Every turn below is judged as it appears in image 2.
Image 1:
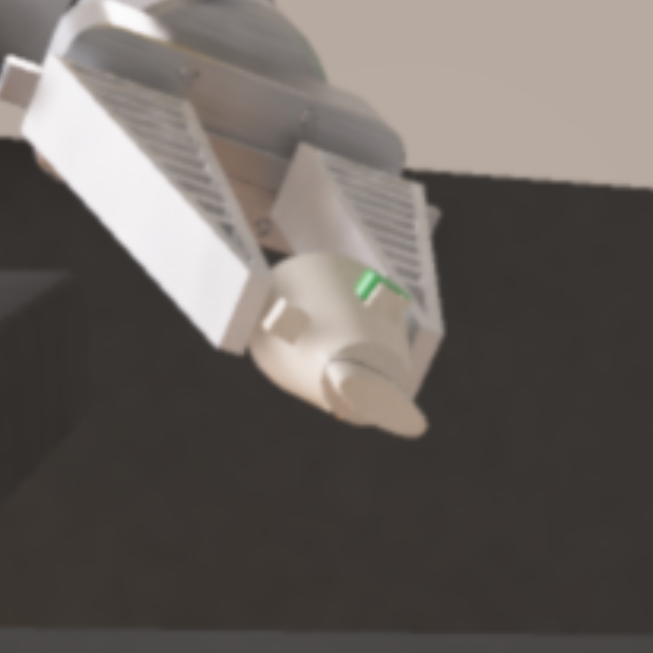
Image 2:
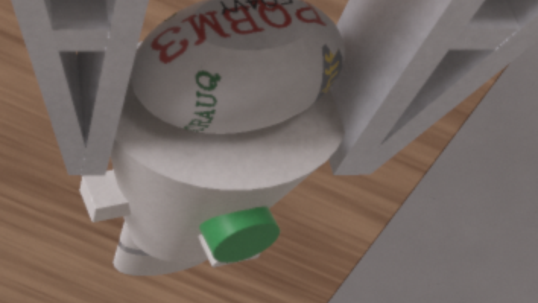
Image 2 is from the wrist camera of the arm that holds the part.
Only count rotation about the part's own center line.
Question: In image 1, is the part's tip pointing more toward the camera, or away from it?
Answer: toward
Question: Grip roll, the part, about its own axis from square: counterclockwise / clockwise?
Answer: counterclockwise
